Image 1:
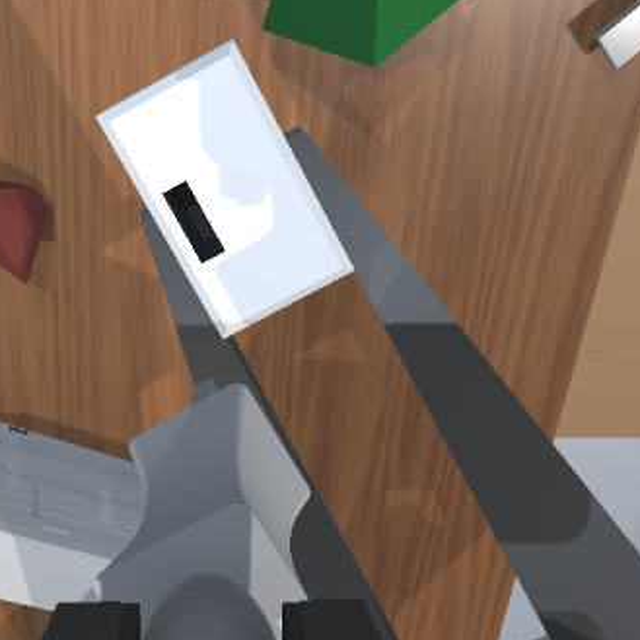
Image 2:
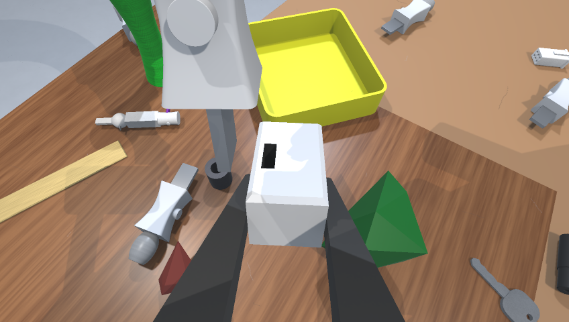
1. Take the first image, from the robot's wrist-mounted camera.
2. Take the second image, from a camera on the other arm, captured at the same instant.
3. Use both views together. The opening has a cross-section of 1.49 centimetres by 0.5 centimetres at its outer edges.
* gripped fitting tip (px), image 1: [222, 412]
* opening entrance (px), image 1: [194, 222]
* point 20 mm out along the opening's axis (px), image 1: [191, 246]
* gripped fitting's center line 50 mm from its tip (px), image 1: [215, 579]
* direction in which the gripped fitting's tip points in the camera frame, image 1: [0.01, -0.24, 0.97]
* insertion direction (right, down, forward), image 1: [-0.01, -0.23, 0.97]
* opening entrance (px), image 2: [269, 155]
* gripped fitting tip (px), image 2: [228, 156]
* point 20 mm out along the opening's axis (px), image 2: [268, 111]
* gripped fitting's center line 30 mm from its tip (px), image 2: [210, 46]
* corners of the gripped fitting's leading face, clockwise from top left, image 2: [226, 142], [236, 142], [230, 171], [218, 171]
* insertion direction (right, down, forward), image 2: [-0.02, 0.75, 0.66]
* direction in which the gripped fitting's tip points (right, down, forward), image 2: [0.00, 0.75, 0.66]
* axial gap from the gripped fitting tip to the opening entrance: 21.9 mm
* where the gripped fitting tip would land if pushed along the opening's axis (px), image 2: [234, 208]
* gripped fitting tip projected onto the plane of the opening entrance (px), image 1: [221, 368]
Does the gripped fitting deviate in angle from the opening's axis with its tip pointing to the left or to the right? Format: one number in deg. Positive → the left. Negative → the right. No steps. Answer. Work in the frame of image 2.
-1
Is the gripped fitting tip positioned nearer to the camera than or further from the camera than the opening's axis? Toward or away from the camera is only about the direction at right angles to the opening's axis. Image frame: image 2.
nearer
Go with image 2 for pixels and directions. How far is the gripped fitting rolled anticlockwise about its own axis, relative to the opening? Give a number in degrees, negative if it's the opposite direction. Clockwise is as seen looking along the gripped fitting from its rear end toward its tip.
2
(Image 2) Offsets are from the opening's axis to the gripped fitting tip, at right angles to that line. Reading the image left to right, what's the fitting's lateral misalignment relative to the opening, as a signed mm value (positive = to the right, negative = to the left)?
-13.1 mm
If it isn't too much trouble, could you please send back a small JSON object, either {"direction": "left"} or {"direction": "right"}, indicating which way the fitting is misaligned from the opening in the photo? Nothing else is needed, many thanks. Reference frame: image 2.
{"direction": "left"}
